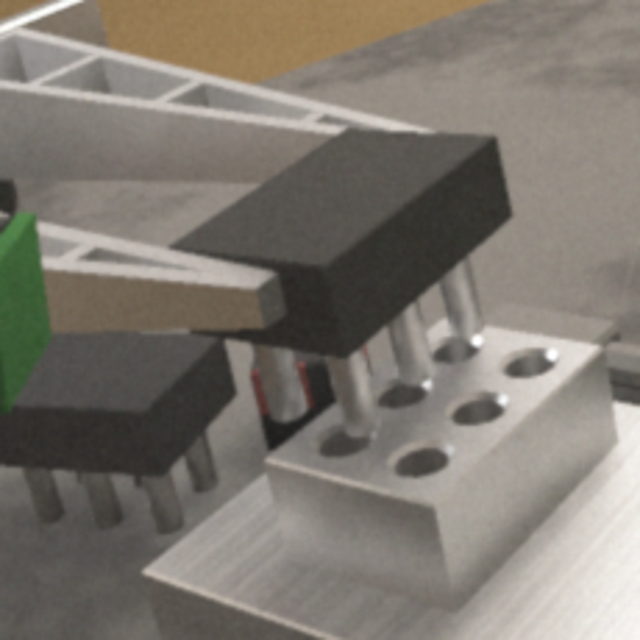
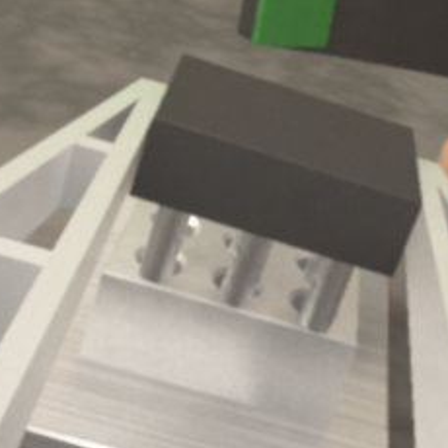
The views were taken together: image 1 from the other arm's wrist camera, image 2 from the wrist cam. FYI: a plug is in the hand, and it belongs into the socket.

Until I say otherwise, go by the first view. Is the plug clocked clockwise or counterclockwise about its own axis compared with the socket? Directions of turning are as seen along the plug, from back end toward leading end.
Counterclockwise
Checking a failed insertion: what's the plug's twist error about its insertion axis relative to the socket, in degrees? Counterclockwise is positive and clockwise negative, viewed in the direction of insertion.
2°
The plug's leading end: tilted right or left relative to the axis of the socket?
Right
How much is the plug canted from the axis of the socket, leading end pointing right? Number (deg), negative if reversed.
2
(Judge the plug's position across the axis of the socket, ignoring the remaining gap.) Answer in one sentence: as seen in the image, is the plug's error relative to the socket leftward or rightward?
Its error is leftward.
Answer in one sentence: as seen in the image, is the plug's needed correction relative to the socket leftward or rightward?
Its needed correction is rightward.
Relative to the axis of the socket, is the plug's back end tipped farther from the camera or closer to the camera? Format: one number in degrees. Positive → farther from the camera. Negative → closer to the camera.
-1
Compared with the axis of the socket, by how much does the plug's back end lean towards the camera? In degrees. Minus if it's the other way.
1
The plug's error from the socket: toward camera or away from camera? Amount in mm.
Away from camera, 6.2 mm.
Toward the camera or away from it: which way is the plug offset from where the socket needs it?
Away
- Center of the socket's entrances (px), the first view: (438, 400)
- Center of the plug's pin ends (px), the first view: (380, 369)
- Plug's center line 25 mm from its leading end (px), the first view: (337, 196)
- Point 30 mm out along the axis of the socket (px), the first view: (396, 183)
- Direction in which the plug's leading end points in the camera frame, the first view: [0.21, 0.92, 0.34]
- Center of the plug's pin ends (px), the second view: (239, 276)
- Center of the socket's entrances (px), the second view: (242, 262)
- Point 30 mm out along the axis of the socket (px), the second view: (297, 90)
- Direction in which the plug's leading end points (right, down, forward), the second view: [-0.33, 0.90, 0.29]
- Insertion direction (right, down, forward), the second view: [-0.30, 0.91, 0.28]
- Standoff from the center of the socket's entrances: 2.8 mm
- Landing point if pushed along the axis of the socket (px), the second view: (234, 292)
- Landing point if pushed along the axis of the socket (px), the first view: (384, 387)
